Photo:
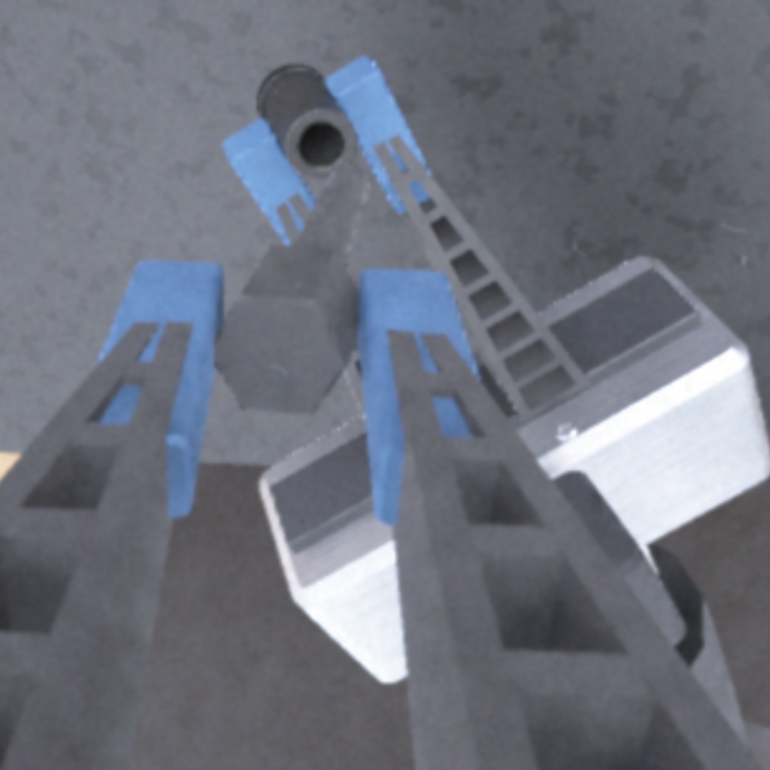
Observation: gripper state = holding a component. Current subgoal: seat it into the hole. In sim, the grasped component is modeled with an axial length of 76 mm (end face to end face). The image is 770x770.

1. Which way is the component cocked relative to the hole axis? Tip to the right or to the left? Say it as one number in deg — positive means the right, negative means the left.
17

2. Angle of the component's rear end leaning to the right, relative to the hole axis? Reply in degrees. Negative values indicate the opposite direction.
-17

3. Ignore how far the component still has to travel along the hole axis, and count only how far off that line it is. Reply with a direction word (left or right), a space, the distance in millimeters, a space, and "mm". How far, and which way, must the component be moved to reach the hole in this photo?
left 3 mm

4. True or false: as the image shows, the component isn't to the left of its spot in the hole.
True

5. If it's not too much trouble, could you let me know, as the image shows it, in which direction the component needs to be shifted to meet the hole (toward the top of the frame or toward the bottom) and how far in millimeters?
Toward the top of the frame, 5 mm

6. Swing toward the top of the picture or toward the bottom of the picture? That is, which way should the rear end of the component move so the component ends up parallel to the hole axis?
Down

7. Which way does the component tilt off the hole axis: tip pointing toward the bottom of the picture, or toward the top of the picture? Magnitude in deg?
Down, 5°

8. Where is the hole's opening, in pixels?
(322, 145)

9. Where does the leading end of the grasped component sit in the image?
(348, 184)

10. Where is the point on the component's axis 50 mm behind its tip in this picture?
(311, 274)

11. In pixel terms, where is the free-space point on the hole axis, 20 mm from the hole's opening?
(343, 179)

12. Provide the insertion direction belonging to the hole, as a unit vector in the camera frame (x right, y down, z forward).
[-0.15, -0.40, 0.91]

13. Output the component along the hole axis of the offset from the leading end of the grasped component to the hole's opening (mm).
9 mm

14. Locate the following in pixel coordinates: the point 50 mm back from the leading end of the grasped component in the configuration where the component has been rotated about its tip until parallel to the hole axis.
(426, 306)

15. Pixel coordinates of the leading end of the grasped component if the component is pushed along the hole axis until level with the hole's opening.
(339, 170)
